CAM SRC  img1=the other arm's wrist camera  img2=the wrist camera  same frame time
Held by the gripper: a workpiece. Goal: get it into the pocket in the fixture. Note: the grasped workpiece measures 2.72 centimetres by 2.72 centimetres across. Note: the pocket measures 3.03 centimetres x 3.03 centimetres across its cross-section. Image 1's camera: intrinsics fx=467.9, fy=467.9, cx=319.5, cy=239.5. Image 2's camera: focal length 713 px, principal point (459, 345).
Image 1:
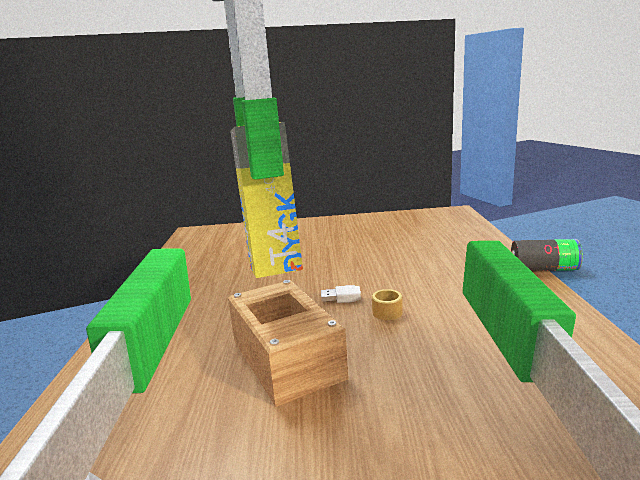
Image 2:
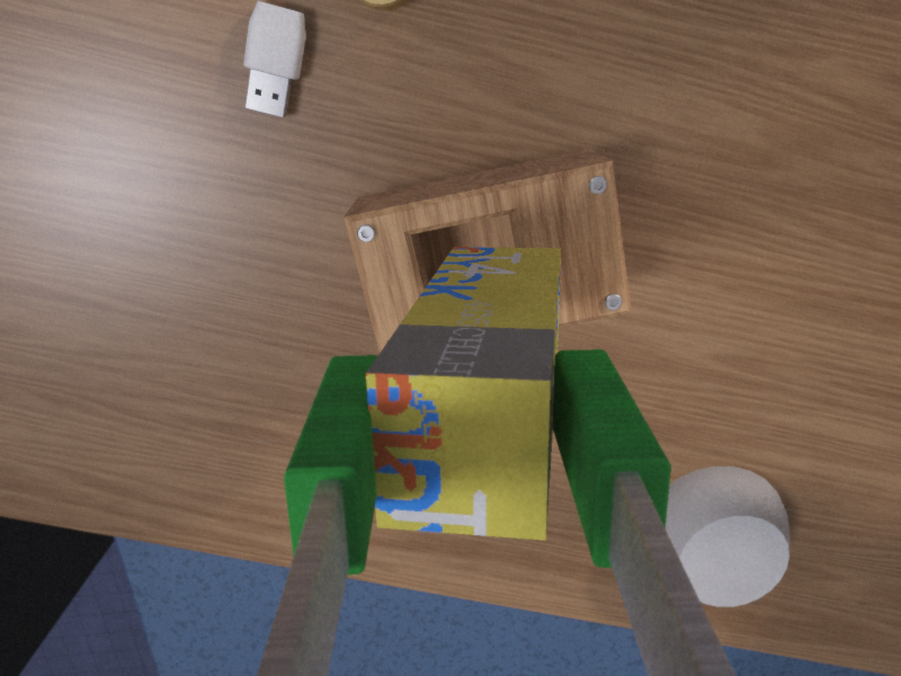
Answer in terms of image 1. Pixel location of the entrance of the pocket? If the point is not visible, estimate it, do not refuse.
(276, 305)
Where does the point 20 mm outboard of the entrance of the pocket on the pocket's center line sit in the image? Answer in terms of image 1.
(273, 276)
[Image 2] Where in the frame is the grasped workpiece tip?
(506, 298)
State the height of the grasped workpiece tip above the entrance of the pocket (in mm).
28.3 mm
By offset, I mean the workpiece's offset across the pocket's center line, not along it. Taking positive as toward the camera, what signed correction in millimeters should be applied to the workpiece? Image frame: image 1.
-7.8 mm
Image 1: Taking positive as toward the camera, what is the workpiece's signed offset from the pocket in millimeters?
+7.8 mm
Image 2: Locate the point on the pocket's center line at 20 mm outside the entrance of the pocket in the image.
(474, 294)
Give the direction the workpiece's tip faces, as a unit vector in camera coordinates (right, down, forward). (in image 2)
[0.15, -0.35, 0.92]
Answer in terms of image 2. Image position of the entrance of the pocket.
(472, 274)
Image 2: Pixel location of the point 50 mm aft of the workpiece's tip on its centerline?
(483, 374)
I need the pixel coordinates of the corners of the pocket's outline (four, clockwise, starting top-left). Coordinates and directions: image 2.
(410, 235), (513, 214), (530, 312), (433, 331)
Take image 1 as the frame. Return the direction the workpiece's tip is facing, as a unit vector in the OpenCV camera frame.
[0.11, 0.98, 0.18]
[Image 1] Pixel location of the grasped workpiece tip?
(275, 269)
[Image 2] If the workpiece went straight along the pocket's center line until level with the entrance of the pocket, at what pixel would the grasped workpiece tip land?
(499, 270)
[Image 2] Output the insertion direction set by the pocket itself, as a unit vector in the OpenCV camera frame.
[-0.02, -0.36, 0.93]
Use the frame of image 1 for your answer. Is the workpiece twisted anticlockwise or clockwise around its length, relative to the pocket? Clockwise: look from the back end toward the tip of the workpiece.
clockwise
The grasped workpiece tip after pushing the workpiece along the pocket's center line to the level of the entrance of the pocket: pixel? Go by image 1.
(280, 311)
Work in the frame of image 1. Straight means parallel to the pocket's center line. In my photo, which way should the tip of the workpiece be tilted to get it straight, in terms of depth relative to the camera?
Away from the camera
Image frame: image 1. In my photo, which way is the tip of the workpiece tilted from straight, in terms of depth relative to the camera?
Toward the camera
